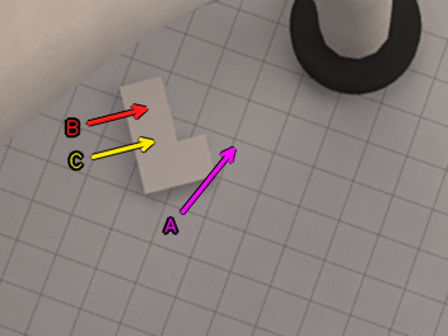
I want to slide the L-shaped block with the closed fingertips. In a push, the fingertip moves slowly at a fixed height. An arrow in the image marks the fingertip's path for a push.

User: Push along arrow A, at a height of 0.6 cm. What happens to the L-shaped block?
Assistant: It slides, and turns counterclockwise by about 25° (seen from above).
